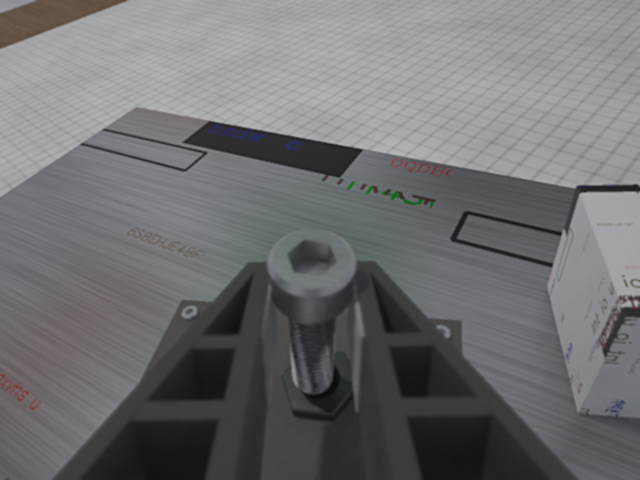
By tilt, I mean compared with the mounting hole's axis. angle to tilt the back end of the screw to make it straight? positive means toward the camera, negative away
-7°
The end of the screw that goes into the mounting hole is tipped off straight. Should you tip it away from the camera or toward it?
toward
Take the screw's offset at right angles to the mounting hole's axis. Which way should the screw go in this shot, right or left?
It should go right.
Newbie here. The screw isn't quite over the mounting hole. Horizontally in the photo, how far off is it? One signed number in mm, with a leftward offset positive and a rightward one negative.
+1 mm
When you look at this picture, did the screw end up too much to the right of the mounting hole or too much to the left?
left
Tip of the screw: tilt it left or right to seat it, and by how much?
Right by 7°
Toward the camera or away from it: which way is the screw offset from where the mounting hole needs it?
Toward
